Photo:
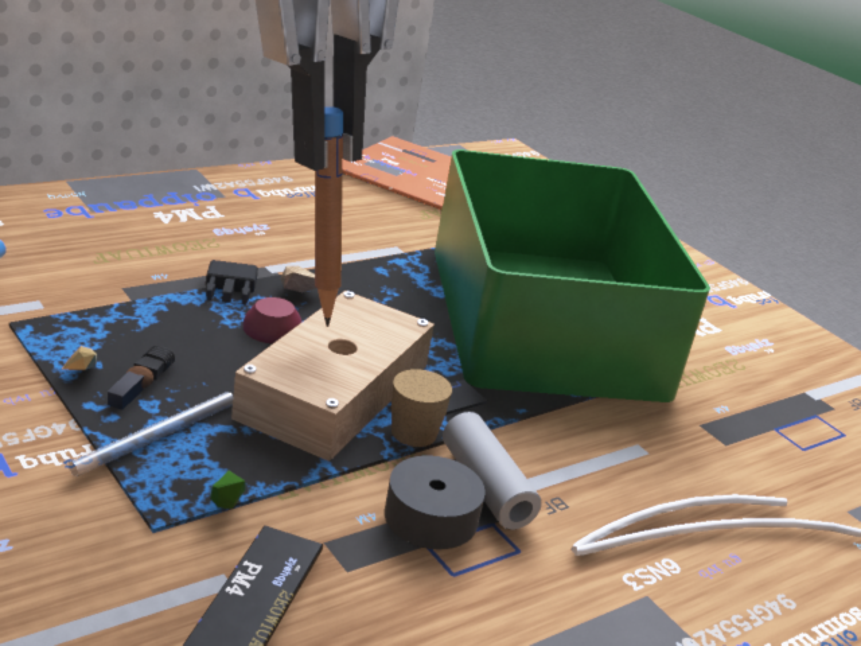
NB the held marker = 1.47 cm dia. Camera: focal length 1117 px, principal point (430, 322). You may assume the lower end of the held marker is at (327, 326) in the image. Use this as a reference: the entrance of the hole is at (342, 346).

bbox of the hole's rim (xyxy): [328, 339, 357, 354]
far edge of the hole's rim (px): (343, 339)
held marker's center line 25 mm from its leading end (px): (327, 286)
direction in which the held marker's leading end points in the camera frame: [-0.05, 0.89, 0.46]
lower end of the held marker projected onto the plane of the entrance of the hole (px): (325, 345)

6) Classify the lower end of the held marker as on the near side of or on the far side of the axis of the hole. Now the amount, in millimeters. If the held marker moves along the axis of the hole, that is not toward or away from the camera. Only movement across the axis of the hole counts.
1.3 mm to the near side

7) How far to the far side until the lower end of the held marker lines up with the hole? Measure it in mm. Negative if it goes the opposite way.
1.3

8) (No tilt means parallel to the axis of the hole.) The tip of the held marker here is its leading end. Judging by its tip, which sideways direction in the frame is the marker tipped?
Right

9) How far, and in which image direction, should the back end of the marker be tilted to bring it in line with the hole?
6° to the right

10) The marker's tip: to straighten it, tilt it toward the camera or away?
Away, by 2°.

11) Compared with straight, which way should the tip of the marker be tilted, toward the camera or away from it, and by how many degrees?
Away from the camera, 2°
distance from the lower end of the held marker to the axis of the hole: 10.0 mm
